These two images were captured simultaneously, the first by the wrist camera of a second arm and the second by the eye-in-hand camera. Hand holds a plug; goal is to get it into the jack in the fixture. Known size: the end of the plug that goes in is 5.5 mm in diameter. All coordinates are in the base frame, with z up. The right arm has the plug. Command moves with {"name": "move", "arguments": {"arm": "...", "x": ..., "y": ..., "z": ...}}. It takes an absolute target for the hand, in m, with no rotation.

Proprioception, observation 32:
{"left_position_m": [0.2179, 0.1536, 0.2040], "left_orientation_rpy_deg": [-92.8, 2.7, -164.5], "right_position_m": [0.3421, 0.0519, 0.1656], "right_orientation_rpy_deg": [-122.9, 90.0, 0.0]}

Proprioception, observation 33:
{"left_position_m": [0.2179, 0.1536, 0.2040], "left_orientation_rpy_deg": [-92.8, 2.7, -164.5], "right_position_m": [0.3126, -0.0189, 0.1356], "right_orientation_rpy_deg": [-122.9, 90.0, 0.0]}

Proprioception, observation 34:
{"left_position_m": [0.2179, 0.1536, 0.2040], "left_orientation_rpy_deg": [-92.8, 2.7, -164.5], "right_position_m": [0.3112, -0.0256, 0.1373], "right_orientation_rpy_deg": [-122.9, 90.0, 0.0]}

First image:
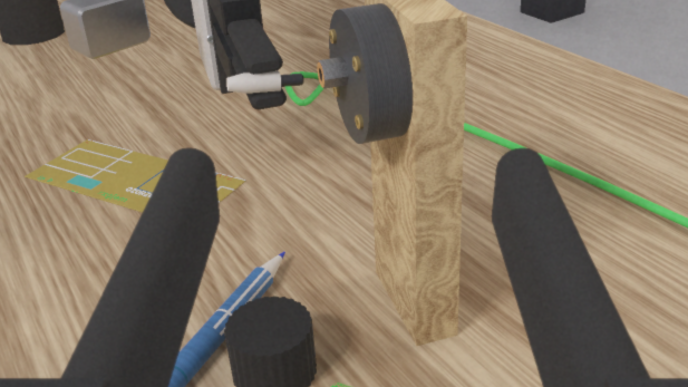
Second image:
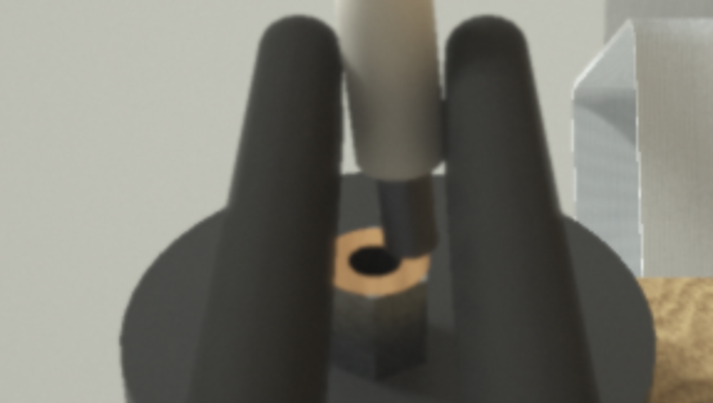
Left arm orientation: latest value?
[-92.8, 2.7, -164.5]
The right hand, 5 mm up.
{"name": "move", "arguments": {"arm": "right", "x": 0.3112, "y": -0.0256, "z": 0.1423}}
